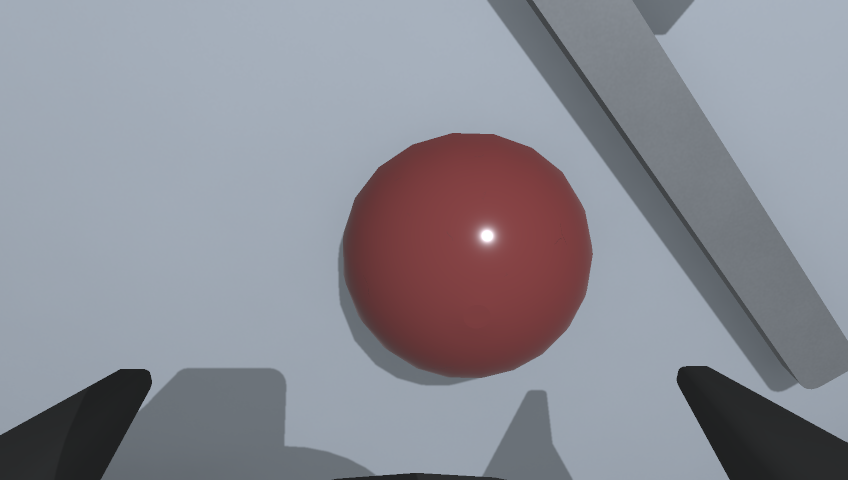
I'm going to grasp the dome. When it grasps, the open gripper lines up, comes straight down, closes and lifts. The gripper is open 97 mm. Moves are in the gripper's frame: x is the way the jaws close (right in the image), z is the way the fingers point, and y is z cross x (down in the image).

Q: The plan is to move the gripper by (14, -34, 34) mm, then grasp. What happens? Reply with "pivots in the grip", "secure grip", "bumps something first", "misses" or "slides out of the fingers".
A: misses

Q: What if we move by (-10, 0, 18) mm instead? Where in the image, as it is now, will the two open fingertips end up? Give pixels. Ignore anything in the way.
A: (138, 326) and (597, 324)

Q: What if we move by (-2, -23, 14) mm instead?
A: (146, 231) and (657, 230)

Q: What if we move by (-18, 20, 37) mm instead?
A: (153, 352) and (536, 351)

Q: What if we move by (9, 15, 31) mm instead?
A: (252, 349) and (653, 347)
